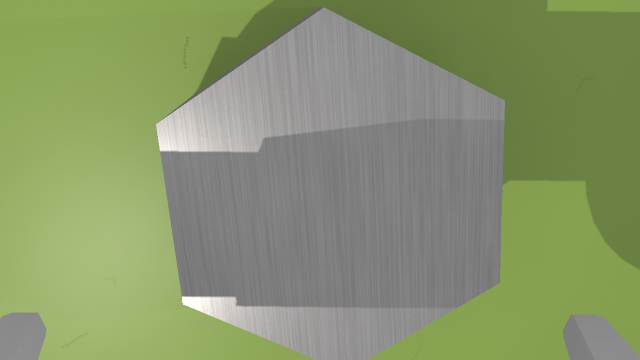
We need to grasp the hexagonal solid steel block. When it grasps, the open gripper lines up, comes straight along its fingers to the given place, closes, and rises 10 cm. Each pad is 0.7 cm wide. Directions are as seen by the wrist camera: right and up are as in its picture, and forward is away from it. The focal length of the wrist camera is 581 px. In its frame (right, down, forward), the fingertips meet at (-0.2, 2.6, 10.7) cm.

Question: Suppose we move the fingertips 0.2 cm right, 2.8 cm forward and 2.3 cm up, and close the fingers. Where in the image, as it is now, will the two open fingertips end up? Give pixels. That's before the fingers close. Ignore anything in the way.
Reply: (110, 193) and (525, 197)

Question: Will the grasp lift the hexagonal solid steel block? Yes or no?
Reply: Yes

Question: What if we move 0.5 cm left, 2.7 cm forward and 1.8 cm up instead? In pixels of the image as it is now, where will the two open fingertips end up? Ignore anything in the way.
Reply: (74, 213) and (494, 216)
